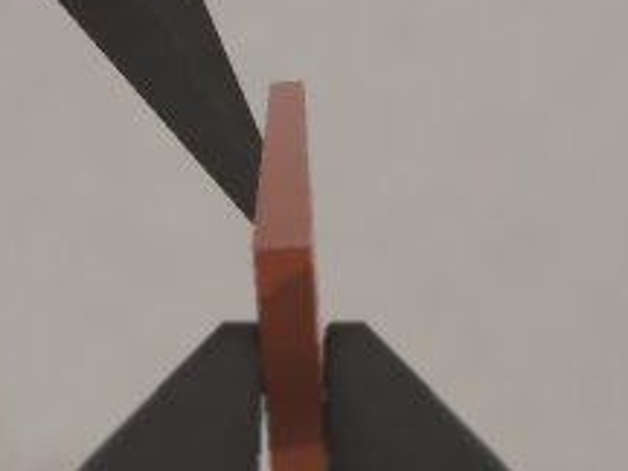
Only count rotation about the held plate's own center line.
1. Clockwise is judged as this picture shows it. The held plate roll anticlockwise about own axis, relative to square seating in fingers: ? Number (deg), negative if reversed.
4.1
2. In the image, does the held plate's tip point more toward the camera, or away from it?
Away
